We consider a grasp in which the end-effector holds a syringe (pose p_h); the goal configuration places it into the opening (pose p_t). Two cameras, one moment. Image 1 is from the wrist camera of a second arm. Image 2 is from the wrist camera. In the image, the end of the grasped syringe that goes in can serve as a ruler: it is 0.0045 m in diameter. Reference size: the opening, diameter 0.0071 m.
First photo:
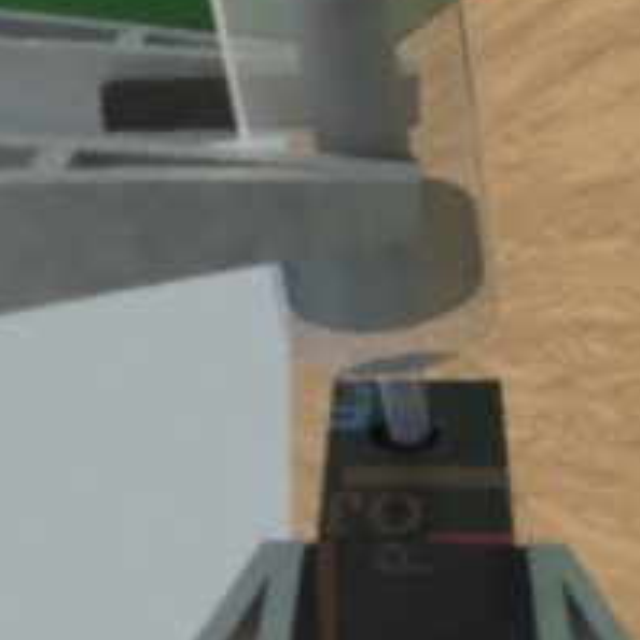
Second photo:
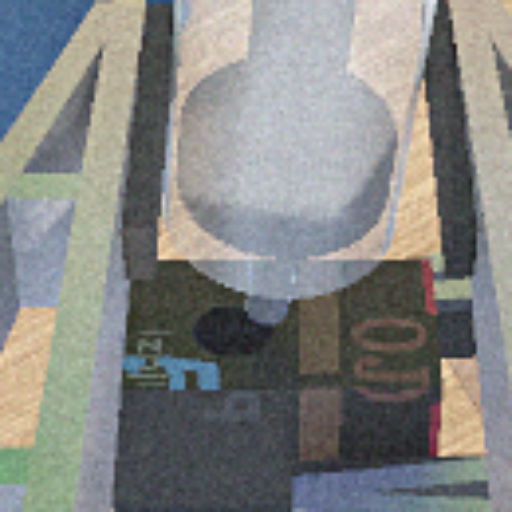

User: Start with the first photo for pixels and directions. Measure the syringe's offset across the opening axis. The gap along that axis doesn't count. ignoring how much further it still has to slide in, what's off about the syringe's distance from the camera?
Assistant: it's too close
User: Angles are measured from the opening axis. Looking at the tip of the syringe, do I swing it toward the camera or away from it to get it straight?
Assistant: Toward
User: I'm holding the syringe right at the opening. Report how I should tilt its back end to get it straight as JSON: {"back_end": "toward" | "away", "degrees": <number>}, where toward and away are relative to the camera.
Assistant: {"back_end": "away", "degrees": 5.6}
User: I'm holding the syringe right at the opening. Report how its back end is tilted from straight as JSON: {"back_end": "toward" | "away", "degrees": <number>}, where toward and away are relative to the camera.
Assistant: {"back_end": "toward", "degrees": 5.6}
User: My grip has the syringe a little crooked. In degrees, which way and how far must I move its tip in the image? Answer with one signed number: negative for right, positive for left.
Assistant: 7.7°
